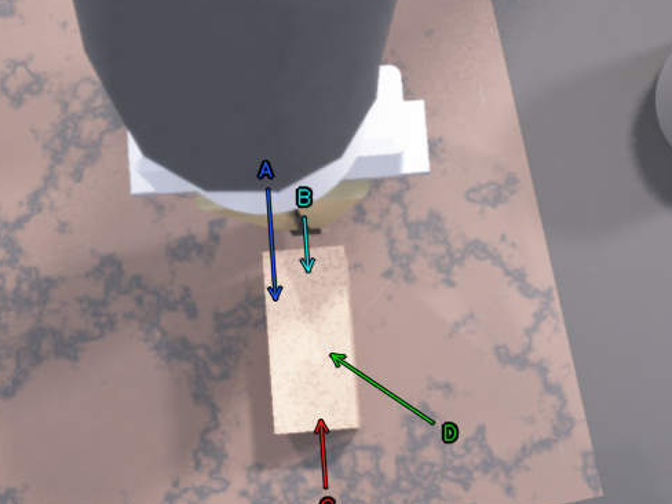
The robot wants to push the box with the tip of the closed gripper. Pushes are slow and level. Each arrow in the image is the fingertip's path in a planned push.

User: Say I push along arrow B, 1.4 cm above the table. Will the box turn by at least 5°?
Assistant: No
